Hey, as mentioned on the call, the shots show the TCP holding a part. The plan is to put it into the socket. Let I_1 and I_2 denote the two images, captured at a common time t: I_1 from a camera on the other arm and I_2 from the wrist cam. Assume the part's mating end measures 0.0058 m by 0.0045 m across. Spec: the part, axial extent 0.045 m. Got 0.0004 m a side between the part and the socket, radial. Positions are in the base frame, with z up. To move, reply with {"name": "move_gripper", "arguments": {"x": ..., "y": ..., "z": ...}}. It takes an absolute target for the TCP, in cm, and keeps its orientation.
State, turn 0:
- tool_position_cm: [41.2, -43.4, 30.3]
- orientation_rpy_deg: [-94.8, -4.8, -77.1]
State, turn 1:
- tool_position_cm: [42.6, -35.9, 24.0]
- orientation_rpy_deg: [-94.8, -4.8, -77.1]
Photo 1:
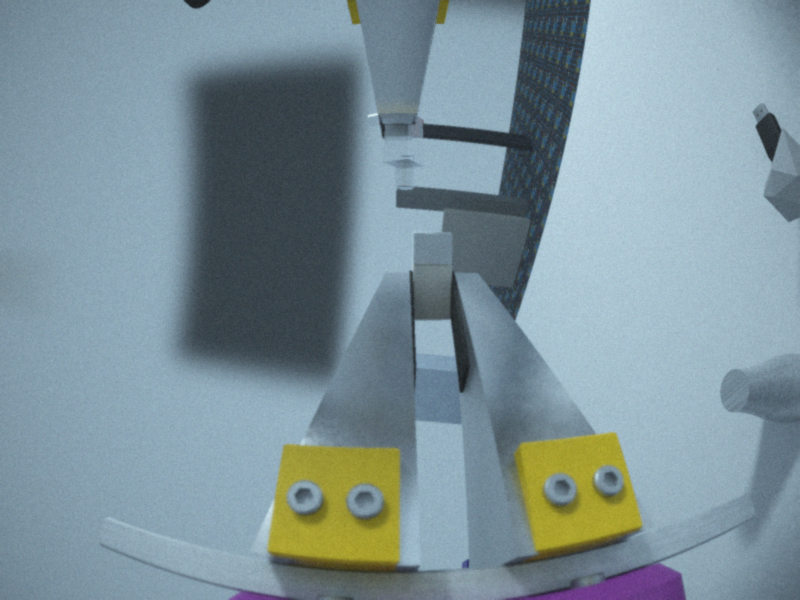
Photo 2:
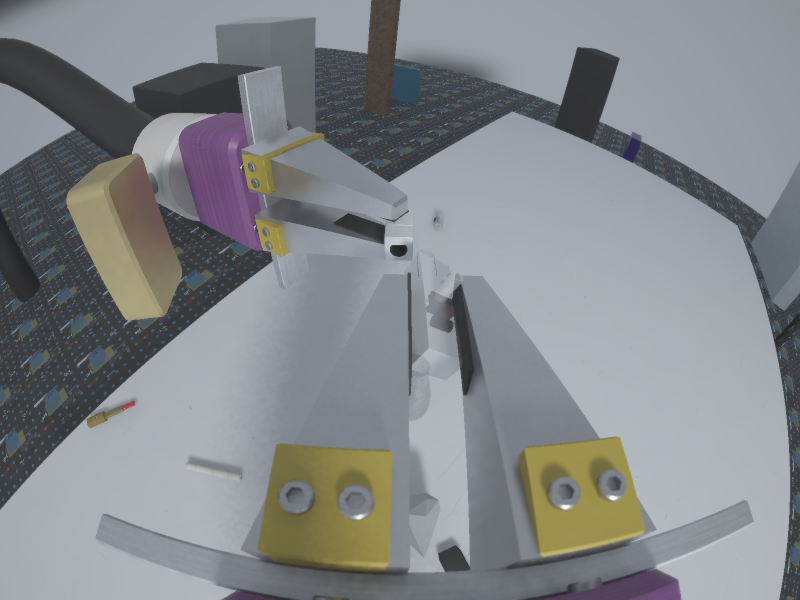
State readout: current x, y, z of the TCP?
[42.6, -35.9, 24.0]
